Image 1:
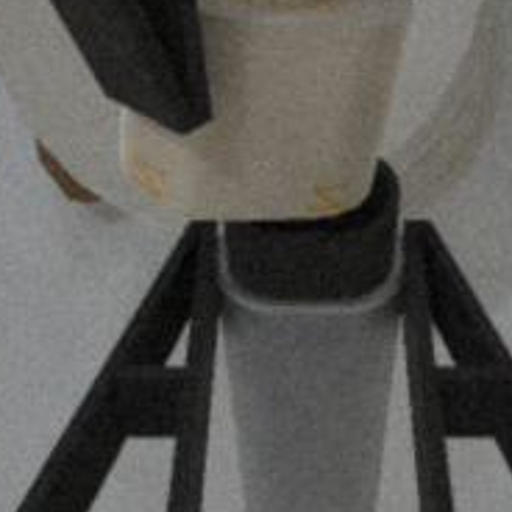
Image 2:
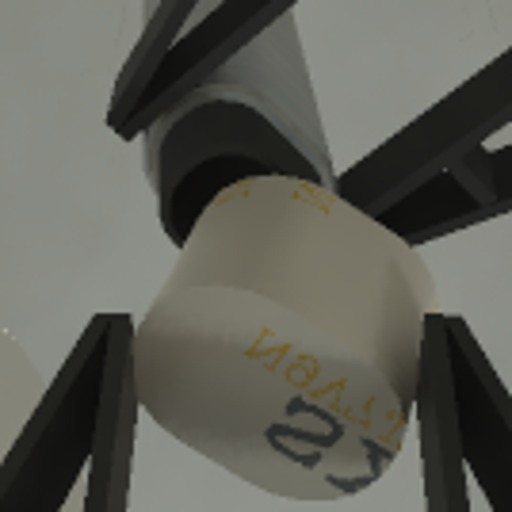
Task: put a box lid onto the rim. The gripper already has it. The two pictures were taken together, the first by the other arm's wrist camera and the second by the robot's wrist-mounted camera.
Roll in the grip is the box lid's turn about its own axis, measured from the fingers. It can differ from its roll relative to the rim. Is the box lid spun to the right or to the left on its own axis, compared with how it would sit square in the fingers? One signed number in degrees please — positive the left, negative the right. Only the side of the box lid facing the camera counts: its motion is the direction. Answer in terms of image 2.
-30

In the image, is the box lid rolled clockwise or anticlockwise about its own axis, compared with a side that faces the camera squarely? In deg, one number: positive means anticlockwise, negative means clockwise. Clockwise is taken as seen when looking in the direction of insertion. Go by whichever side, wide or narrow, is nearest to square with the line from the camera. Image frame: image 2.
-12

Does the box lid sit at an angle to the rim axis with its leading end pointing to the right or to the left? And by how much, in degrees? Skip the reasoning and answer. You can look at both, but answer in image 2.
Right, 19°

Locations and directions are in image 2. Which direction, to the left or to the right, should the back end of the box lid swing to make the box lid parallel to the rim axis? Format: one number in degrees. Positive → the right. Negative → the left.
19

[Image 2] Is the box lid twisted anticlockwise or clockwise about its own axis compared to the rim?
Anticlockwise

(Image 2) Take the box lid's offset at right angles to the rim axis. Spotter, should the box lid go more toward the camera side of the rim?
Yes

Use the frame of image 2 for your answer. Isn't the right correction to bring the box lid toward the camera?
Yes
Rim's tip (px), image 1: (310, 190)
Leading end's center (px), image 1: (247, 168)
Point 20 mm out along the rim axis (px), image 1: (310, 28)
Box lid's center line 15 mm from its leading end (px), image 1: (270, 17)
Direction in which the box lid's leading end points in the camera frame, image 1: [-0.17, 0.79, 0.59]
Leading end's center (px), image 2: (312, 280)
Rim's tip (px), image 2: (248, 226)
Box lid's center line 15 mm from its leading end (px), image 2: (273, 375)
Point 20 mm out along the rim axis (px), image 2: (262, 340)
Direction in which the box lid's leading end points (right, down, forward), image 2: [0.25, -0.61, 0.75]
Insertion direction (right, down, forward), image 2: [-0.07, -0.58, 0.81]
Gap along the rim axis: 0.54 cm
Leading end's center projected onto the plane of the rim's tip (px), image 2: (307, 251)
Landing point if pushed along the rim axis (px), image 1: (250, 206)

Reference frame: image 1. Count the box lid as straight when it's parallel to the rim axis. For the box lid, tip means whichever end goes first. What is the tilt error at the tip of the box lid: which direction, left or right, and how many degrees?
Left, 10°

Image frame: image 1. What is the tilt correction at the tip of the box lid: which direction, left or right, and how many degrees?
Right, 10°

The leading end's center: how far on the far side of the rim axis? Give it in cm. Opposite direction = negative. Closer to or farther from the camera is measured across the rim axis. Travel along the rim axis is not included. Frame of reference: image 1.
-0.20

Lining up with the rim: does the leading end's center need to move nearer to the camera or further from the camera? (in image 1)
Further

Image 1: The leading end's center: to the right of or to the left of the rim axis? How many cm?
Left, 0.61 cm

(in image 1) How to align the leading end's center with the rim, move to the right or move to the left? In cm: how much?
Right, 0.61 cm
